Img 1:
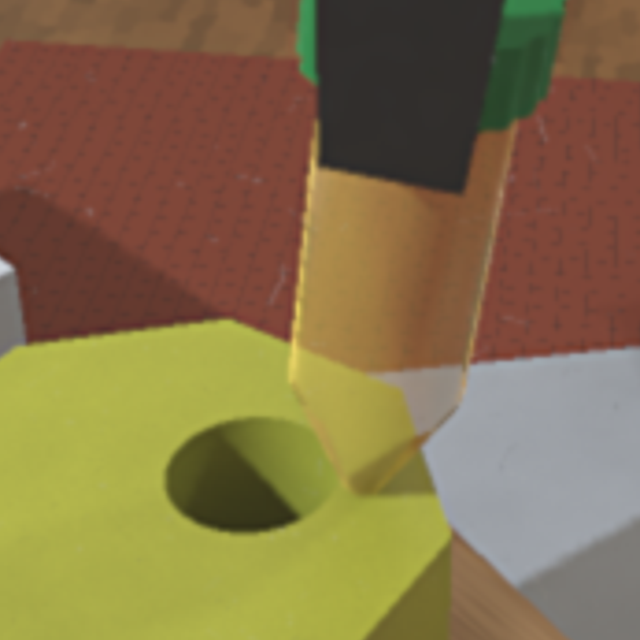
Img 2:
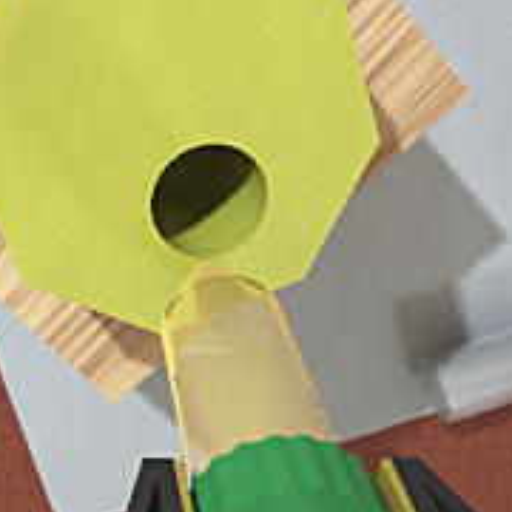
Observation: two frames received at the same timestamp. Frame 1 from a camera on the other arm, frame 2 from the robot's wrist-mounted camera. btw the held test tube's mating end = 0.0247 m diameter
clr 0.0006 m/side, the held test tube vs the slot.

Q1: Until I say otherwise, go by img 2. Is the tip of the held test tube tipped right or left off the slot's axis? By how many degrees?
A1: Right, 5°

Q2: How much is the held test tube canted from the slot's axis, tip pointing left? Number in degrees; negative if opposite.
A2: -5

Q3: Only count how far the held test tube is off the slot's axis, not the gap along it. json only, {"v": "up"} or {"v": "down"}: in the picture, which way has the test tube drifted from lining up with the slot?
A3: {"v": "down"}

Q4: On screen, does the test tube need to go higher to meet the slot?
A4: Yes

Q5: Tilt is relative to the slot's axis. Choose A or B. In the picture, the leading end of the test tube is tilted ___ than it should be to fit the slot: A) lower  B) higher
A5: B

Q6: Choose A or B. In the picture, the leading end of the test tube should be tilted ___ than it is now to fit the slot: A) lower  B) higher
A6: A
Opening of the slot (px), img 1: [252, 472]
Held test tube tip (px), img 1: [362, 480]
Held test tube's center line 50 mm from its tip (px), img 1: [400, 223]
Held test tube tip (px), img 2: [205, 274]
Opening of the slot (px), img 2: [209, 201]
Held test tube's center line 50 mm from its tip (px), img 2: [247, 411]
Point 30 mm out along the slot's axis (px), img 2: [250, 250]
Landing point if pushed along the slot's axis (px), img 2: [204, 273]
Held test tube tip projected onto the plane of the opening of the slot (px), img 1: [362, 483]
